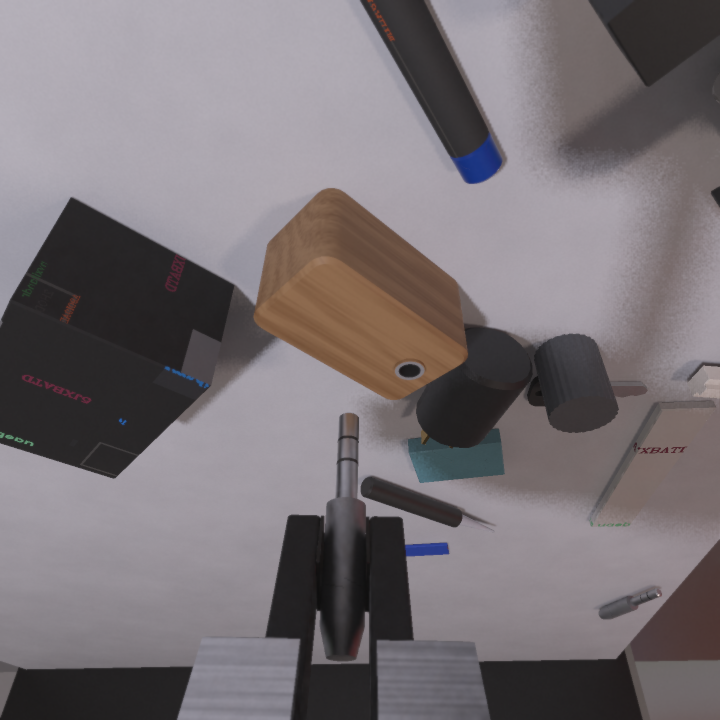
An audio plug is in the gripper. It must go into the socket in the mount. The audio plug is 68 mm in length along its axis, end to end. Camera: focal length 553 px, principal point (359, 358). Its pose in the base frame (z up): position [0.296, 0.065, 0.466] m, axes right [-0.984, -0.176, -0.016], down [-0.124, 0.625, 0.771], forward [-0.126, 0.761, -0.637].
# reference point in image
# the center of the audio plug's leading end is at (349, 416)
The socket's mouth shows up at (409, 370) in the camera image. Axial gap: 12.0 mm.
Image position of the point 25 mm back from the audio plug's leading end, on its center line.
(346, 489)
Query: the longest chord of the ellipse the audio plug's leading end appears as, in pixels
14
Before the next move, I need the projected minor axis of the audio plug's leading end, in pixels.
8
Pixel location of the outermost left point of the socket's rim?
(398, 371)
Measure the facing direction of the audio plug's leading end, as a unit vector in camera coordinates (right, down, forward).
[0.02, -0.77, 0.64]
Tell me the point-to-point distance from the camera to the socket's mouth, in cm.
17.6 cm
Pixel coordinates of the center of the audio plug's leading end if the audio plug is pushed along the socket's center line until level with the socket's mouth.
(350, 385)
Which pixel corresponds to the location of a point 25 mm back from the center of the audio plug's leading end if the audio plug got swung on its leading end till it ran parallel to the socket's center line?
(346, 489)
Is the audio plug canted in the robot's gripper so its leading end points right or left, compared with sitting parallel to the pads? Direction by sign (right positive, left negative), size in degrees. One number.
0
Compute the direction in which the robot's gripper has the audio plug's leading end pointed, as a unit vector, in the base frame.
[0.00, 0.00, -1.00]
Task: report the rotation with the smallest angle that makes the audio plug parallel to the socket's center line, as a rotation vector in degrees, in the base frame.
[0, 0, 0]
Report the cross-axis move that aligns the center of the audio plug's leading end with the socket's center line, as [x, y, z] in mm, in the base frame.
[-17.3, -11.2, 0.0]
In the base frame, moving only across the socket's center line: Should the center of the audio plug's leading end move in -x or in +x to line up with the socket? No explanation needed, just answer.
-x
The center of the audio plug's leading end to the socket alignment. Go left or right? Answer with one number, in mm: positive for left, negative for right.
-19.2
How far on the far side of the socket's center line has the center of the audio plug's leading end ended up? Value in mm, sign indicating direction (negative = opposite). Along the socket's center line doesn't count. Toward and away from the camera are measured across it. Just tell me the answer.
7.4
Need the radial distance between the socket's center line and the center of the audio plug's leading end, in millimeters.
20.6
